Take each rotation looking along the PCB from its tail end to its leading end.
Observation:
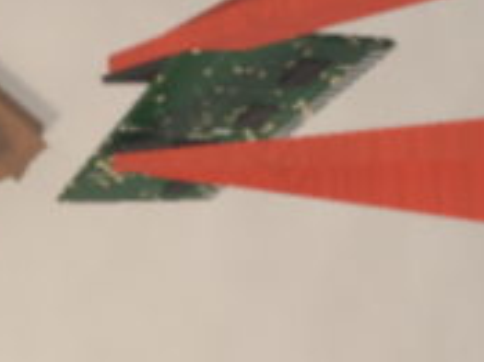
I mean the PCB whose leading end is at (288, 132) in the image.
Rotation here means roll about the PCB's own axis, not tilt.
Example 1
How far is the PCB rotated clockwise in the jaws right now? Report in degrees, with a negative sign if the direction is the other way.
-25
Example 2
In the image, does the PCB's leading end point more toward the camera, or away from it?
away
